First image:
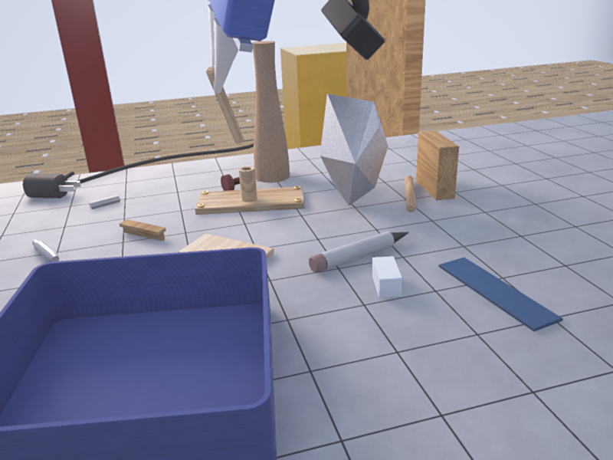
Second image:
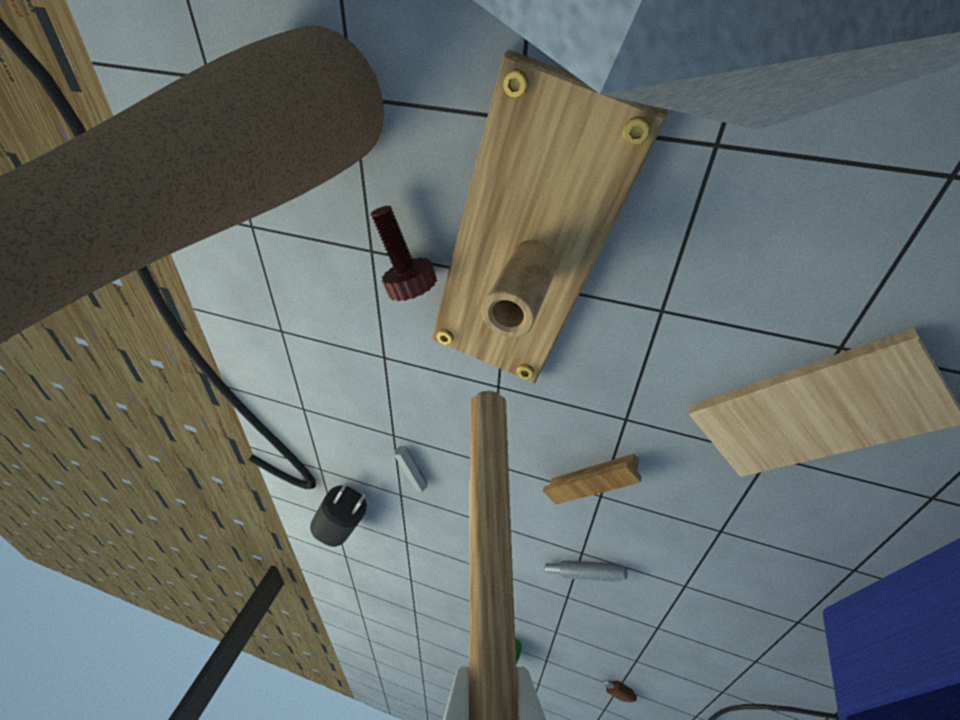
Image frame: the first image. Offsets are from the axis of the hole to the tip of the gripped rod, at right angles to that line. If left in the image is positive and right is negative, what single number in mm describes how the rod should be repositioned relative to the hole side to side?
-4.3 mm
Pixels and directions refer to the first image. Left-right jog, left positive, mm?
-4.3 mm
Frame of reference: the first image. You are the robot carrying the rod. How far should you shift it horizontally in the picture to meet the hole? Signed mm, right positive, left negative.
+4.3 mm
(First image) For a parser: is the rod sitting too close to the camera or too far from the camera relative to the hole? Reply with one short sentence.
It is too close to the camera.
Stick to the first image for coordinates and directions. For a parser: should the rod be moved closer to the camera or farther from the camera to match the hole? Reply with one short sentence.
It should be moved farther from the camera.
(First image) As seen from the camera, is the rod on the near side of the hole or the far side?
near
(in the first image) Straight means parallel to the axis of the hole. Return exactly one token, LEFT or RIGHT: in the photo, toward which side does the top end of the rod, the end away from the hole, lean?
LEFT
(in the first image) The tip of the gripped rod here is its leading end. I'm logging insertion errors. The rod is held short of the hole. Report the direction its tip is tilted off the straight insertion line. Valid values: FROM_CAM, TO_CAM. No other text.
FROM_CAM
